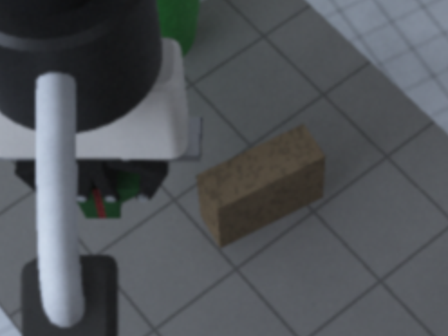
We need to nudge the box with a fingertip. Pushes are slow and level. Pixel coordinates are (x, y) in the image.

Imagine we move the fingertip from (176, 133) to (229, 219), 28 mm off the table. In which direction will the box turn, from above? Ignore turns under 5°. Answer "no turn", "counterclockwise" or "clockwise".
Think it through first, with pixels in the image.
In the image, it goes mostly down.
The center of mass is at (261, 186). Projected to the push's height, it's at (261, 180).
The push's line passes left of the center of mass.
Pushing down, left of the center of mass, turns it counterclockwise.
Answer: counterclockwise
